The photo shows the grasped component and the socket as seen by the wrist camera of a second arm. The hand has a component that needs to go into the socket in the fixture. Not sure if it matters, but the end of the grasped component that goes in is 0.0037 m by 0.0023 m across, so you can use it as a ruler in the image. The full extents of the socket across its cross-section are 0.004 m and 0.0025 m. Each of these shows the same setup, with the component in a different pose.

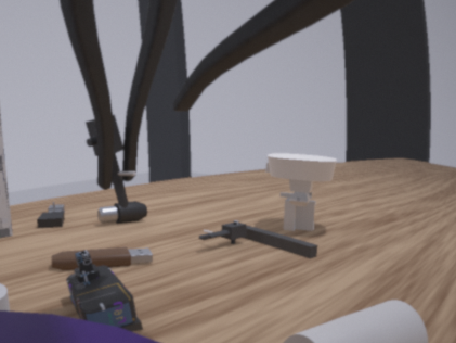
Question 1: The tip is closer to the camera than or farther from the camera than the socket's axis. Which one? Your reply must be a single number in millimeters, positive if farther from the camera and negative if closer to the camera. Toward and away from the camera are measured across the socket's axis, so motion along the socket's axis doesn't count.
-2.0
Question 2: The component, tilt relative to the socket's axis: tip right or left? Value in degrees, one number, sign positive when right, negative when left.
3
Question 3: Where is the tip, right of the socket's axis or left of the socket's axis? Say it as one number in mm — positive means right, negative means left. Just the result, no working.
21.1
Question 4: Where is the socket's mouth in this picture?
[82, 253]
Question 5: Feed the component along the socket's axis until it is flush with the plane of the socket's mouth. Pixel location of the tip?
[132, 243]

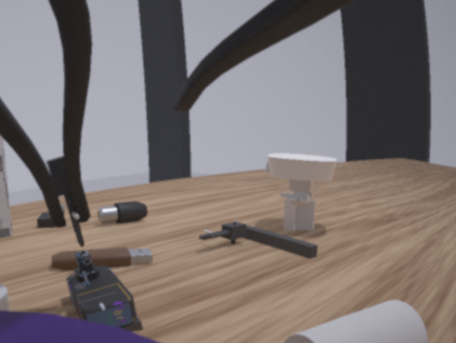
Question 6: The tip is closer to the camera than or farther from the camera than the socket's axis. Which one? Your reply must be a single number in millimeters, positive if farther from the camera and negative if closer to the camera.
-3.8
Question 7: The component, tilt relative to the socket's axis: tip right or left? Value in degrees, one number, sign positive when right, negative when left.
2
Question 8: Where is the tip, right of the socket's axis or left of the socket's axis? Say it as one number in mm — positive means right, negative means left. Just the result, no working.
0.8
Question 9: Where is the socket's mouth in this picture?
[82, 253]
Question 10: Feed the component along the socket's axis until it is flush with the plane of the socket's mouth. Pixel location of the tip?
[84, 255]

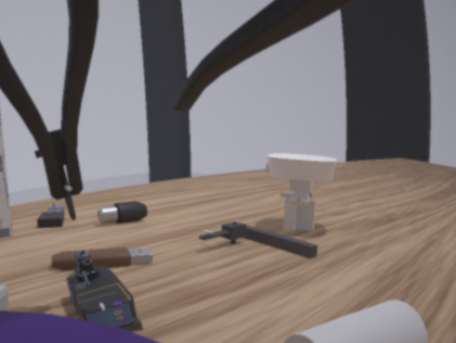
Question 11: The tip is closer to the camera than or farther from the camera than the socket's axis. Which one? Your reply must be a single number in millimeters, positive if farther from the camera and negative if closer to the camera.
0.0
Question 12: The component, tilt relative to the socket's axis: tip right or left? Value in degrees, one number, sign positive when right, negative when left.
0
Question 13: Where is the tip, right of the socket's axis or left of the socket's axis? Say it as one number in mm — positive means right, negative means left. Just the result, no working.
0.0
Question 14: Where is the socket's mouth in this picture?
[82, 253]
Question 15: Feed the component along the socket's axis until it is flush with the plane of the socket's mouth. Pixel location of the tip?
[82, 253]

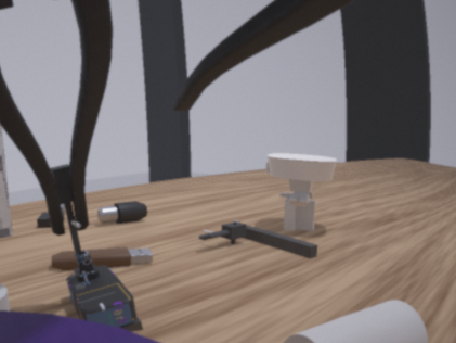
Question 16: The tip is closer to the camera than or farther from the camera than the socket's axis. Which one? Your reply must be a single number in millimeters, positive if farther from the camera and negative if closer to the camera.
0.2
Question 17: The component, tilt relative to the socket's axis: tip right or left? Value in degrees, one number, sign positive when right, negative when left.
-2
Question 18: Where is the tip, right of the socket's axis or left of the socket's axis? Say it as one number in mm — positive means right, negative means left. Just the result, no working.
-1.5
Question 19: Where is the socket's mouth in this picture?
[82, 253]
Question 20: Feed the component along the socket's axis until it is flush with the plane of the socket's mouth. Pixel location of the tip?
[78, 254]
